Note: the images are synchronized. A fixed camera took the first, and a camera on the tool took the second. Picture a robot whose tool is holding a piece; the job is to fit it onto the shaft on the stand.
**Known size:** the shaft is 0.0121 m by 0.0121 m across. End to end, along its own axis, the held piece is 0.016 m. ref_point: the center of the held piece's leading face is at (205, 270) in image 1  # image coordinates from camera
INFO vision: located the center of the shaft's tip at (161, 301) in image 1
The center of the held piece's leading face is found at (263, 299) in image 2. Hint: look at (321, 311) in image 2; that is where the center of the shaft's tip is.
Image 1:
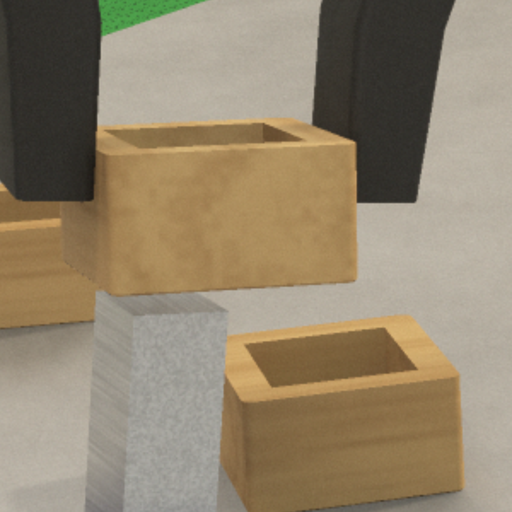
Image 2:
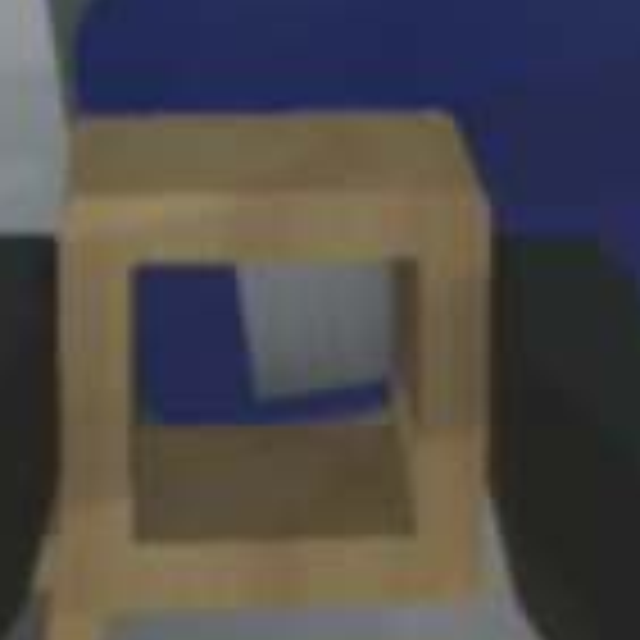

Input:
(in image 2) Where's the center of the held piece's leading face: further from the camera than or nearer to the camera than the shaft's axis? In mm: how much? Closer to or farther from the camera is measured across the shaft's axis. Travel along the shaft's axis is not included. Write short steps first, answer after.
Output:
Image 2: leading end at (263, 299), shaft at (321, 311)
Image 1: leading end at (205, 270), shaft at (161, 301)
Let g be the gap along the axis, d the offset away from image 2's camera, and s the offset to the right in image 2
s ≈ -4.5 mm
In image 2 it looks -1.2 mm out along the axis: 0.33 g + 0.94 d + 0.04 s = -1.2
In image 1 it looks 3.8 mm out along the axis: 0.97 g + 0.23 d - 0.07 s = 3.8
Solving: g = 4.2 mm, d = -2.6 mm
Final answer: 2.6 mm nearer
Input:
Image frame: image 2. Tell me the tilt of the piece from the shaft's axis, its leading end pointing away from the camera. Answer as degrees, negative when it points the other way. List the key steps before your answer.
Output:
If it were straight, the piece would be seen about 19° from end-on
It's seen about 24° from end-on
Its tail end leans 24 - 19 = 5° further from the camera, so its leading end points nearer to the camera
Final answer: -5
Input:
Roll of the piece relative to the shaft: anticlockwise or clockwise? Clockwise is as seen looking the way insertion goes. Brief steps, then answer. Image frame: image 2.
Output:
Across its leading end, its midline runs from (71, 303) to (453, 295)
Matched to the shaft, that would run from (73, 334) to (450, 265)
So it's rolled about 9° clockwise
Final answer: Clockwise
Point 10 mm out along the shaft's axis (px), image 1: (166, 219)
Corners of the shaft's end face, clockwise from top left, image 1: (95, 291), (188, 286), (228, 311), (133, 315)
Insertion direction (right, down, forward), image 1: [-0.07, 0.97, 0.22]
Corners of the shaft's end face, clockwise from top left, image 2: (233, 248), (384, 223), (408, 374), (258, 399)
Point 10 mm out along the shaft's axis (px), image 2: (324, 359)
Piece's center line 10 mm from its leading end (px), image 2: (270, 360)
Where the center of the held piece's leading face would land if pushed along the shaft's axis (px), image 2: (263, 280)
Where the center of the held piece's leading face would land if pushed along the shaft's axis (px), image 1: (203, 305)
